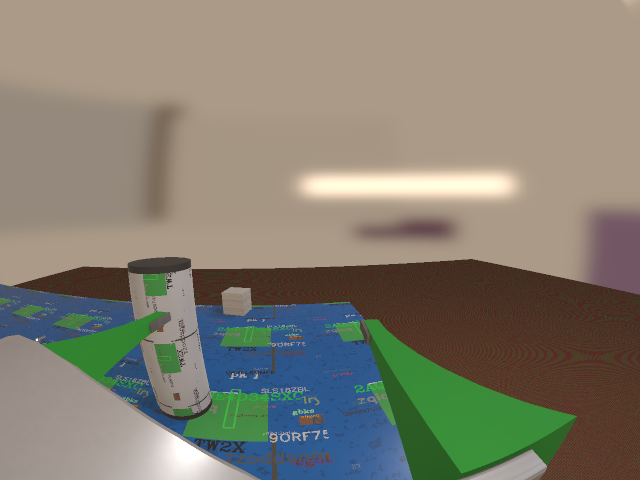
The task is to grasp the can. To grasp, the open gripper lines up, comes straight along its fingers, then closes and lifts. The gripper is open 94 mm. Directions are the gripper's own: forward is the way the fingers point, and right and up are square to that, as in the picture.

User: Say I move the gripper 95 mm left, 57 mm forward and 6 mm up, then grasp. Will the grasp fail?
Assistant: No.

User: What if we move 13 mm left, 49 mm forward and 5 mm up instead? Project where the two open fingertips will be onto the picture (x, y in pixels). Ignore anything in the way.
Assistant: (190, 284) and (327, 287)

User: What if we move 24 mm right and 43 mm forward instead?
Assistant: (237, 295) and (386, 295)

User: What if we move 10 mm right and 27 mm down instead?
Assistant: (195, 364) and (377, 371)

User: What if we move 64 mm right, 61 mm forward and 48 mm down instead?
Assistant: (304, 352) and (425, 345)
